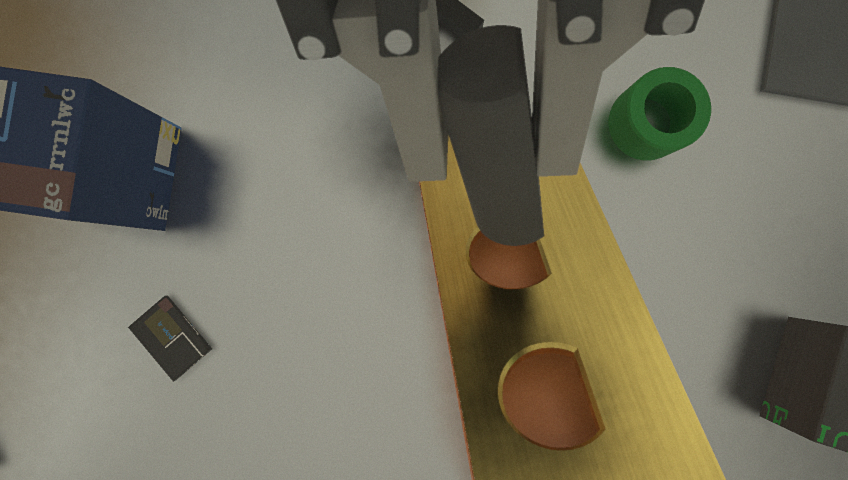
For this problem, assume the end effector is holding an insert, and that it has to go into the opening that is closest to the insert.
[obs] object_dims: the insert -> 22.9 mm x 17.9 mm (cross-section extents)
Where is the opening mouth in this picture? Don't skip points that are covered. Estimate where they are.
(512, 250)
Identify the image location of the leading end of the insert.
(517, 210)
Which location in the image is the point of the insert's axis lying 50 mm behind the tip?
(490, 69)
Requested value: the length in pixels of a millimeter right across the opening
3.4
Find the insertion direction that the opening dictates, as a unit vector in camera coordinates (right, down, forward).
[0.11, 0.62, 0.77]
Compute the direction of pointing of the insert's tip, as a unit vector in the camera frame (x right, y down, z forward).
[0.24, 0.50, 0.83]
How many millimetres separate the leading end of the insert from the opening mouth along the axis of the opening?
18.0 mm
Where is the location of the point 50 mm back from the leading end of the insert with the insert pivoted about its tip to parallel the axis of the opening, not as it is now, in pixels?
(521, 43)
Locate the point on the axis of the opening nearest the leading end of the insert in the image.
(512, 209)
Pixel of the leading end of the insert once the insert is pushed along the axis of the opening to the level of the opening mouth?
(516, 251)
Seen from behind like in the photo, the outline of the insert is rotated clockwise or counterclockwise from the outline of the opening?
clockwise
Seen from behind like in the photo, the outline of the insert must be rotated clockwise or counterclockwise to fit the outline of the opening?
counterclockwise
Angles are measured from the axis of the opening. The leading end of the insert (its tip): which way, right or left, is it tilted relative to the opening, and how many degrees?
Right, 6.7°
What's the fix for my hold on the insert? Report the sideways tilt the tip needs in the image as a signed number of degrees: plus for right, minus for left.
-6.7°
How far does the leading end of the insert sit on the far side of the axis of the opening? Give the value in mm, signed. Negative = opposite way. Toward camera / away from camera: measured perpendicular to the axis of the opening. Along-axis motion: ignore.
-0.5
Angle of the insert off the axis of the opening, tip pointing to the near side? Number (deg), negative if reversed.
-8.2
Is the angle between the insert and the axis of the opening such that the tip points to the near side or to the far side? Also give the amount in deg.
far side, 8.2 degrees
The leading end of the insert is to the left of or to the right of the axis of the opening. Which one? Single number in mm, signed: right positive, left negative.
1.1
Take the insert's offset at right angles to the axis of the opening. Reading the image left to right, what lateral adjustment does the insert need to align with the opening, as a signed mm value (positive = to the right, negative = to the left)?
-1.1 mm
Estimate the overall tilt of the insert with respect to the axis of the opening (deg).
10.6 degrees
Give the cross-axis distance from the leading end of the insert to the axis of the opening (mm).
1.3 mm
